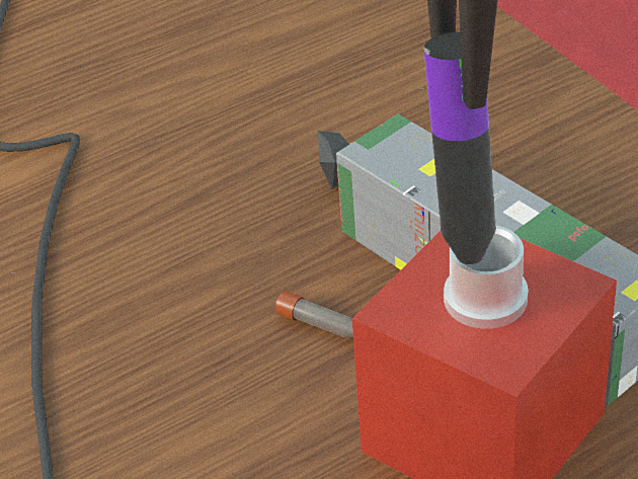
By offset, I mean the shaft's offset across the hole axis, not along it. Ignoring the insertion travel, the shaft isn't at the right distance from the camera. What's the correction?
Move it farther from the camera.
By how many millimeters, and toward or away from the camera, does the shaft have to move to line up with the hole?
6.9 mm away from the camera.
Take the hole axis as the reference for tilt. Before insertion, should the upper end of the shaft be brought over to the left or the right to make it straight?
right
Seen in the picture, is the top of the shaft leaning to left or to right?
left
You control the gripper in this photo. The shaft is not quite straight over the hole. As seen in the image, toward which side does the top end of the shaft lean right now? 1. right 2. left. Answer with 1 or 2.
2
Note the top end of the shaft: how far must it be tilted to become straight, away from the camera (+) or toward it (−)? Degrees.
-8°
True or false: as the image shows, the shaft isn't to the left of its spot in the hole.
False
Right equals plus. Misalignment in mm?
-5.2 mm
